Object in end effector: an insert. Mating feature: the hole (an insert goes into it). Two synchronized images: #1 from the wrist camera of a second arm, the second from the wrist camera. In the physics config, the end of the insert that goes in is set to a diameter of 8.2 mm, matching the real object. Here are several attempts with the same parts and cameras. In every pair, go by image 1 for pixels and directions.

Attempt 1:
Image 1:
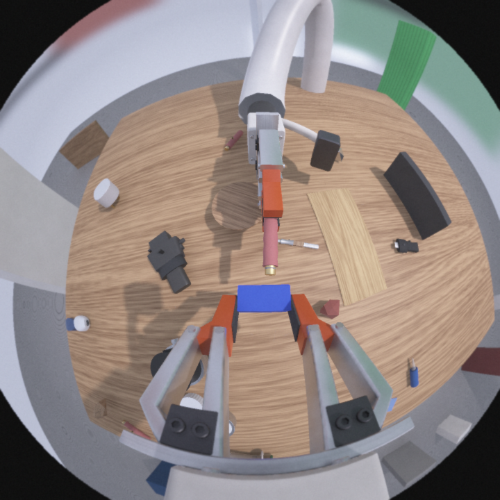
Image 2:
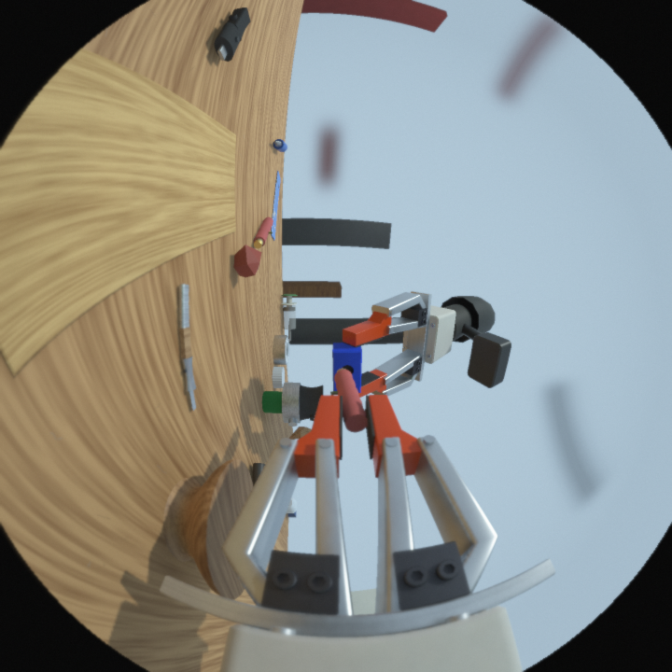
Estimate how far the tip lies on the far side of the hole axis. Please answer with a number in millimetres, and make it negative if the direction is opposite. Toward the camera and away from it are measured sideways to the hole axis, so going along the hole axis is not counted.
4.1
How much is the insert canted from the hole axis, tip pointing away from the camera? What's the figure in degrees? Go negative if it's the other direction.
7
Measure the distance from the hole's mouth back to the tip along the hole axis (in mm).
10.4

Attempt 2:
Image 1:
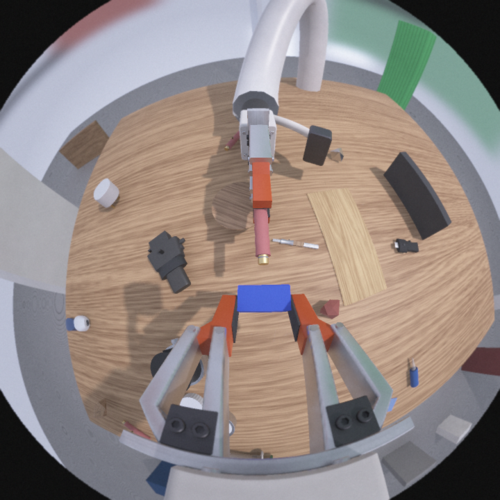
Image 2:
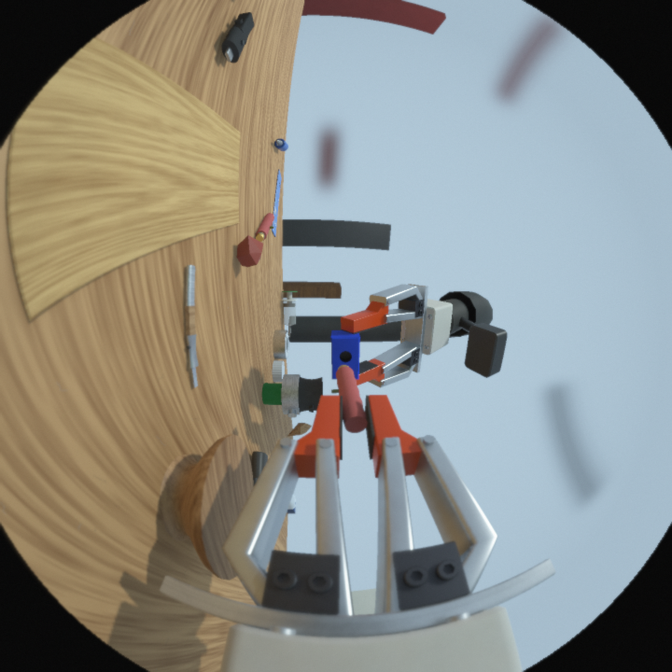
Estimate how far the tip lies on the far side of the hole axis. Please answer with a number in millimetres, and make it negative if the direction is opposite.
1.5
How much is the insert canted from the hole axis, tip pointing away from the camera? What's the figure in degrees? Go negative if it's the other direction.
6
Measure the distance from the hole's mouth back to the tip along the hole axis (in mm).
18.4

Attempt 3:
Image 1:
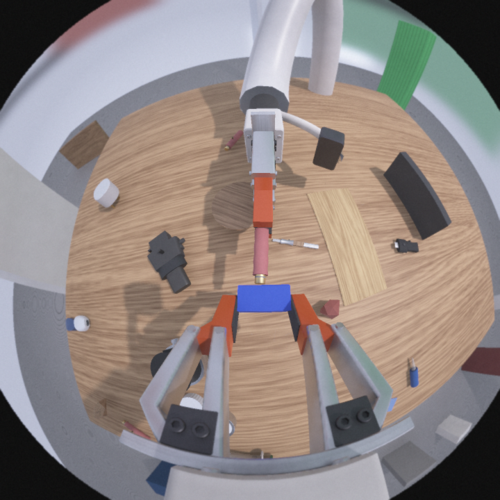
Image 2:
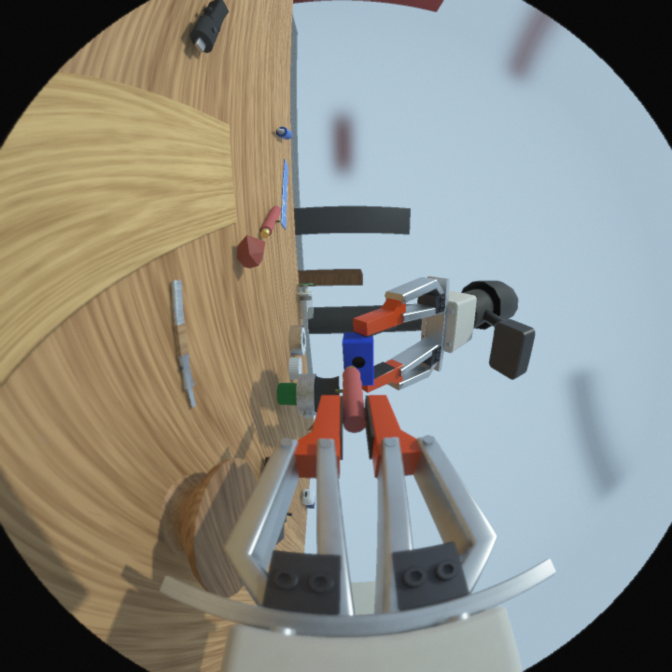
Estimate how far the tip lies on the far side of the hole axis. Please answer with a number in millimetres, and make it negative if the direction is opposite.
5.2
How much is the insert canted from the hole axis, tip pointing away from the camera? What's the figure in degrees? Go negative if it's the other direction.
5
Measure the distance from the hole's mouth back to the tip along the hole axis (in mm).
3.9

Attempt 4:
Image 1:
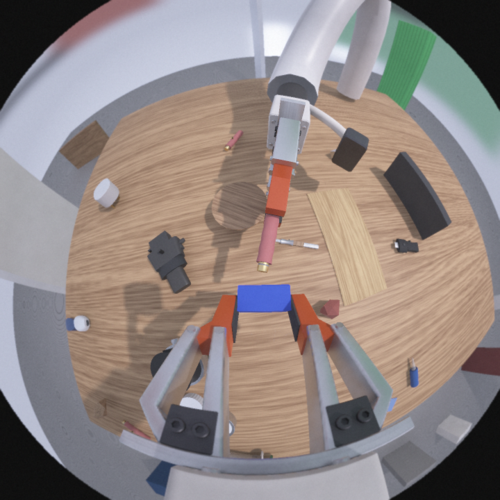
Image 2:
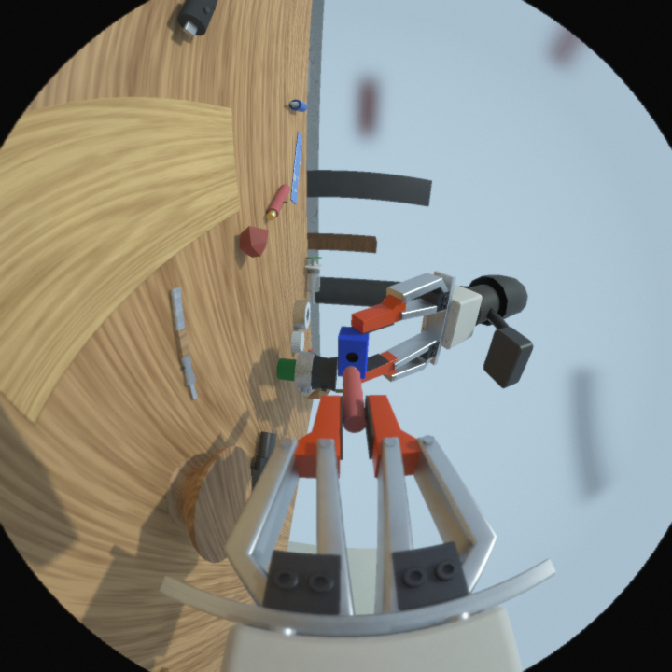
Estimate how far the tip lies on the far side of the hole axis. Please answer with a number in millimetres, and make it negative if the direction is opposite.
-0.7
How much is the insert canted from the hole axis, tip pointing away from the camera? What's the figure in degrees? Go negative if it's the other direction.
8
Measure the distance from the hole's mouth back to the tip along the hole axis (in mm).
11.9

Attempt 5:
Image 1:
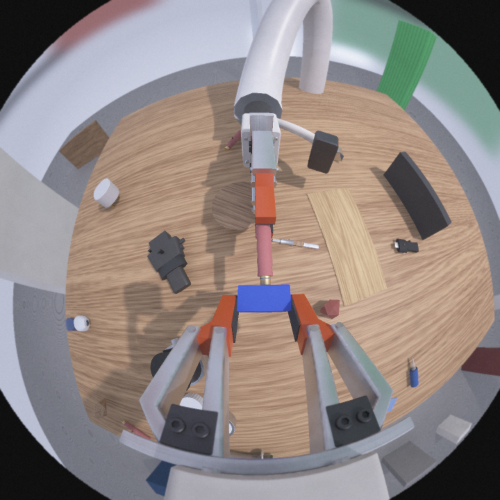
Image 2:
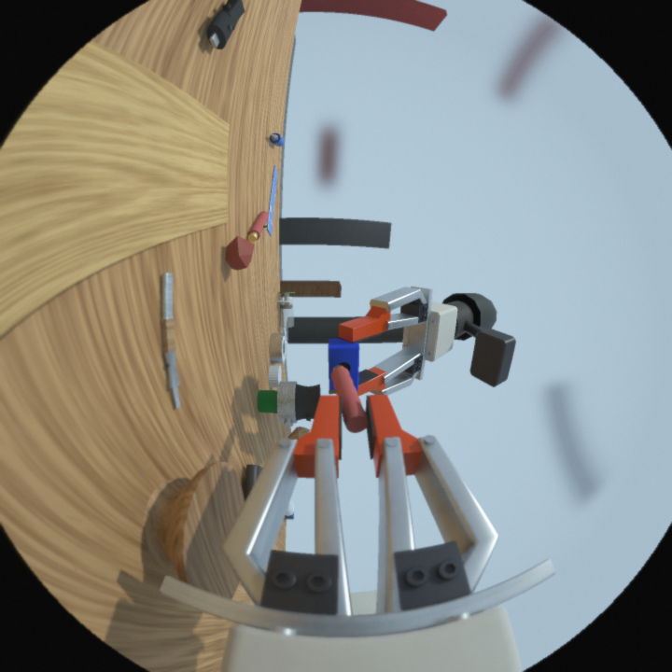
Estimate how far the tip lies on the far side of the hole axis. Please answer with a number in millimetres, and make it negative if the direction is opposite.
3.6
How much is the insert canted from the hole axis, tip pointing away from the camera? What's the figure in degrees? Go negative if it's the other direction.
10
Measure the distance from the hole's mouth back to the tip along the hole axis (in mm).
2.6

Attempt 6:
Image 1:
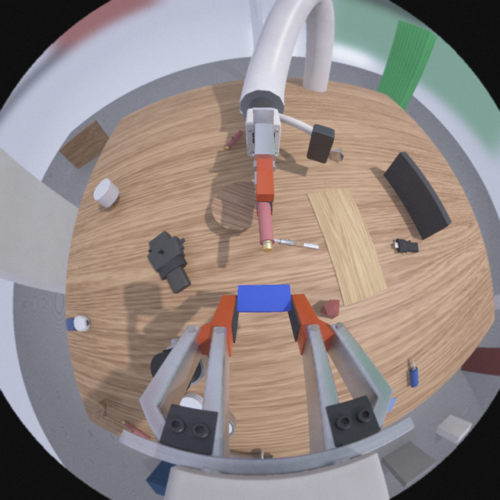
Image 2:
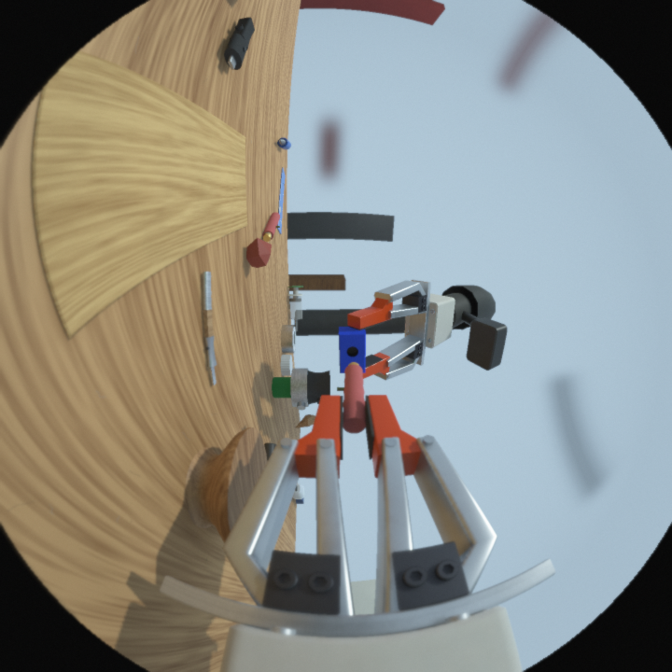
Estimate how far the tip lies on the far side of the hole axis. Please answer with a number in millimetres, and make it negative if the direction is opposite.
0.2
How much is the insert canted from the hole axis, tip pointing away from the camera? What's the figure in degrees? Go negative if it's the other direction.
-1
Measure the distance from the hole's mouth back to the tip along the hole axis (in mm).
29.2
